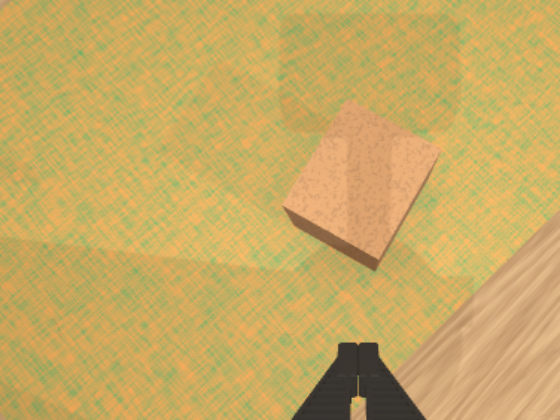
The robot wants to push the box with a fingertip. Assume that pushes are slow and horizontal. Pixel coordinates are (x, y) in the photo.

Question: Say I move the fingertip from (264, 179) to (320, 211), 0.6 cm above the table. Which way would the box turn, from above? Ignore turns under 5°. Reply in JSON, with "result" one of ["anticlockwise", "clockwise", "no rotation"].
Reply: {"result": "anticlockwise"}
